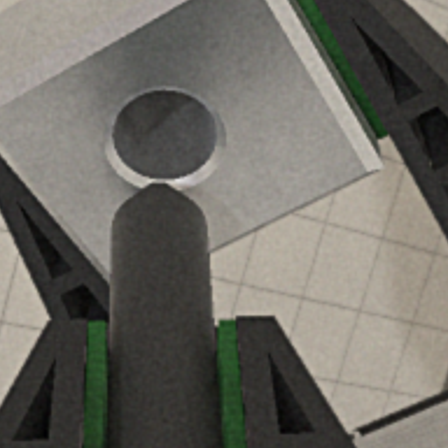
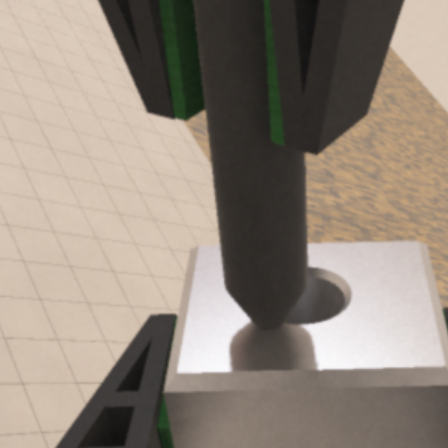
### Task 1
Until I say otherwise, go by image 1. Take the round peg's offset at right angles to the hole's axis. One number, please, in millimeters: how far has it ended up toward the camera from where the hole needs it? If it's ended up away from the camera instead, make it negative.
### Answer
-9.5 mm
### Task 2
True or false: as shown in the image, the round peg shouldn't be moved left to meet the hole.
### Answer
True
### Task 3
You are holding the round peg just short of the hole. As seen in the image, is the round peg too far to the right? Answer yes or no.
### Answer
No
